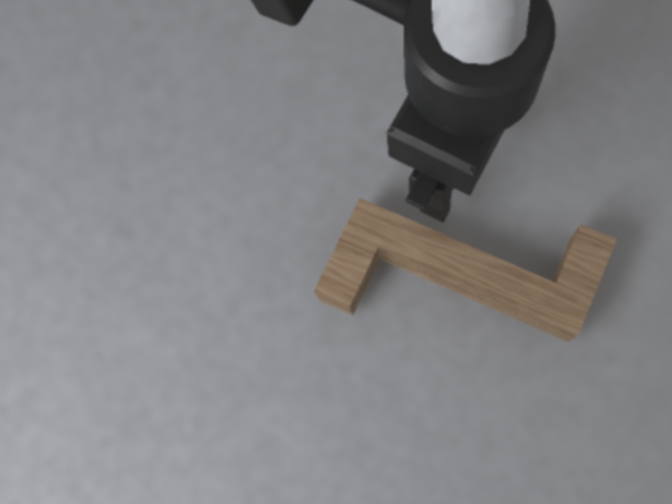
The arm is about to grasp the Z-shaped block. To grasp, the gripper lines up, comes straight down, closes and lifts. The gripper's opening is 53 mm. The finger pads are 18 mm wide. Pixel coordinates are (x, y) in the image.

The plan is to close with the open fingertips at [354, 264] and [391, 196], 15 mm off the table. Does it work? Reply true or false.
false
